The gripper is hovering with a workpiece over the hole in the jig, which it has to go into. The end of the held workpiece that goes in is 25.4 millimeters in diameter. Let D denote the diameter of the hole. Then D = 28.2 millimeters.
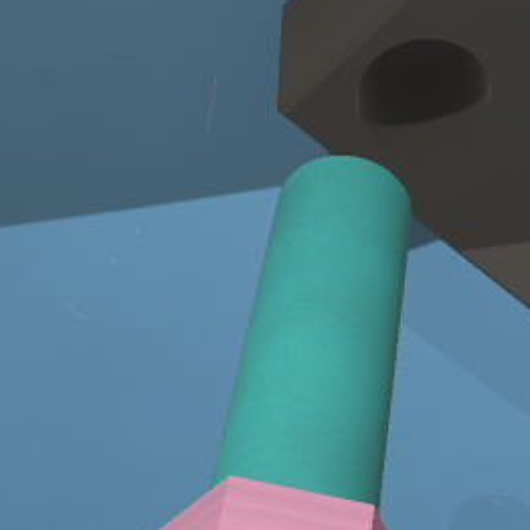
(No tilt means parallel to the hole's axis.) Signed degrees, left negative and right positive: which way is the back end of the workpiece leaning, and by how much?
-6°
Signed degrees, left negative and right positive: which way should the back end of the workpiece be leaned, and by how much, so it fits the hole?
+6°
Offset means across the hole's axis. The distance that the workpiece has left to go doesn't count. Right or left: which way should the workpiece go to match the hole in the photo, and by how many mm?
Right, 16.5 mm
